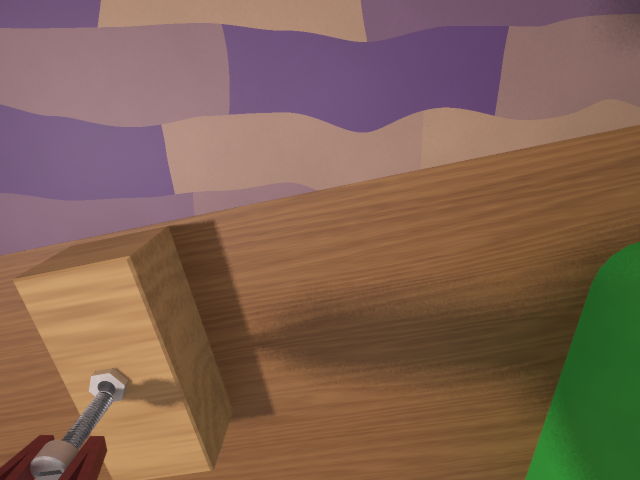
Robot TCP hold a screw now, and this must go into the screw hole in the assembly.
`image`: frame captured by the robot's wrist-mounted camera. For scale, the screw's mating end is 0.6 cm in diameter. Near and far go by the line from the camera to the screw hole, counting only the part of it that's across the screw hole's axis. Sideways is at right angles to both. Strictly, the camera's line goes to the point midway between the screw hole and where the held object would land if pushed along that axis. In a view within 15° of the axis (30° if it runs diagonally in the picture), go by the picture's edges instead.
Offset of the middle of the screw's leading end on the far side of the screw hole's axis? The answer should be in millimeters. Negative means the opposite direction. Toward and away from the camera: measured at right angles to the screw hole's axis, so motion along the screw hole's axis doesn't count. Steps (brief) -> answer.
Leading end at [105, 397], screw hole at [106, 388]
Gap along the axis ≈ 1.4 mm
Pushed straight in, it lands at [107, 394]
Its miss has a component of 4.5 px to the far side
Scale that way ≈ 2.29 px/mm
Offset = 4.5 / 2.29 = 2.0 mm
So: 2.0
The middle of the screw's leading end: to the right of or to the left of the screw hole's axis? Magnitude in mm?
1.6 mm right
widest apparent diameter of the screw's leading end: 17 px
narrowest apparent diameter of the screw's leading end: 12 px
